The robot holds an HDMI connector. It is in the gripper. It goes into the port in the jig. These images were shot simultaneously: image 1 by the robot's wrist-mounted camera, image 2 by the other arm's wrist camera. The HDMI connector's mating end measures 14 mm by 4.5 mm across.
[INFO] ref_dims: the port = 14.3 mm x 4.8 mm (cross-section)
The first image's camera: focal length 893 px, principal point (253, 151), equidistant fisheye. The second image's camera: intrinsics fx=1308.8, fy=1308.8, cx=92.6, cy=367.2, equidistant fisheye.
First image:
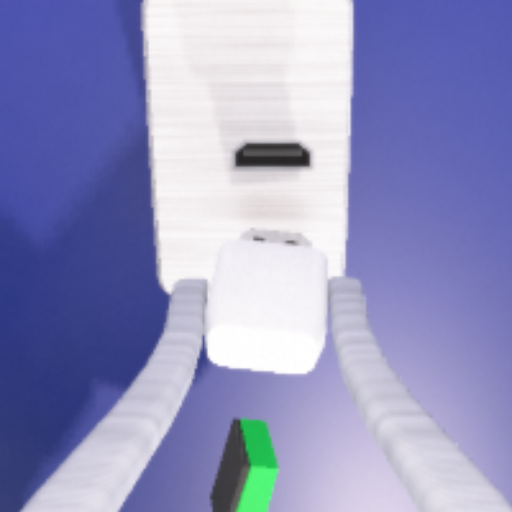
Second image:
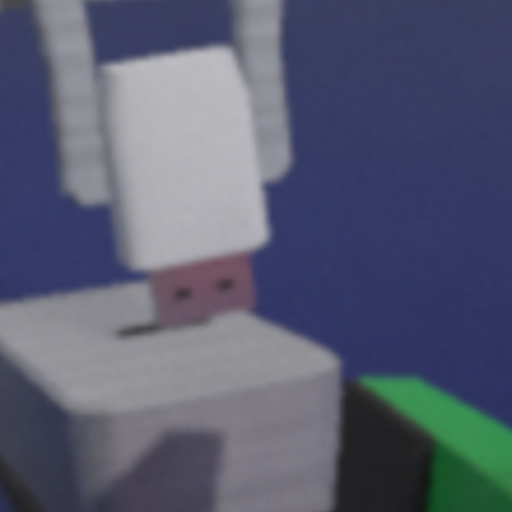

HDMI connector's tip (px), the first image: (275, 240)
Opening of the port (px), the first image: (272, 154)
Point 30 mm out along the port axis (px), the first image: (273, 228)
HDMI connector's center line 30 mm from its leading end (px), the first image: (264, 329)
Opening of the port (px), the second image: (161, 327)
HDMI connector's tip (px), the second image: (203, 315)
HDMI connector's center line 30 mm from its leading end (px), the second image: (171, 102)
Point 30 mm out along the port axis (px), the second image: (144, 128)
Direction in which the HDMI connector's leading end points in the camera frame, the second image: [0.16, 0.94, 0.29]
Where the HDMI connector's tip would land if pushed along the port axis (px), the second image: (205, 348)
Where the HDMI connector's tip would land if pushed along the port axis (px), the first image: (275, 228)
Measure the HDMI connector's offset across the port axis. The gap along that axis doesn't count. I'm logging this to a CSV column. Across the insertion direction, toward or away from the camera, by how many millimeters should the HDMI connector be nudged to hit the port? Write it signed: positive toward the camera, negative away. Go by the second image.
-15
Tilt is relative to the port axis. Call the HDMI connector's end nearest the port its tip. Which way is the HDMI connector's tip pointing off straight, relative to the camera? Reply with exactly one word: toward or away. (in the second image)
away
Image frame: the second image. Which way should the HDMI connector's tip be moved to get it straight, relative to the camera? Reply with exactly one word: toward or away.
toward
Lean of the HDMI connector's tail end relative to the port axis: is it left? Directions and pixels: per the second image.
Yes
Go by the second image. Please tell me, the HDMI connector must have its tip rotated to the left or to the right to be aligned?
To the left.
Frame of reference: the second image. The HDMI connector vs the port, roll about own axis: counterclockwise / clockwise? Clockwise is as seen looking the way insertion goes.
Clockwise
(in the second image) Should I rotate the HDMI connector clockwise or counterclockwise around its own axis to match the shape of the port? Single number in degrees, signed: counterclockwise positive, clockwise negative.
5
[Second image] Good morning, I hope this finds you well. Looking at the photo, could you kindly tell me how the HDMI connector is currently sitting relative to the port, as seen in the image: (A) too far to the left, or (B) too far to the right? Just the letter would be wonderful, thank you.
B
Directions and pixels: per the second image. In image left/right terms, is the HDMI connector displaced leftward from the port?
No
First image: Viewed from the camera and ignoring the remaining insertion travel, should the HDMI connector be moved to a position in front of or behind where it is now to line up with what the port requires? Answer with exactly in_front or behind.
in_front
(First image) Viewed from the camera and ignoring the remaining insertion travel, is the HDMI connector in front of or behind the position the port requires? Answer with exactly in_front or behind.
behind
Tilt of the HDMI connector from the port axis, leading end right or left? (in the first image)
Right
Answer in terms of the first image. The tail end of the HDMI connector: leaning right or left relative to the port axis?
Left
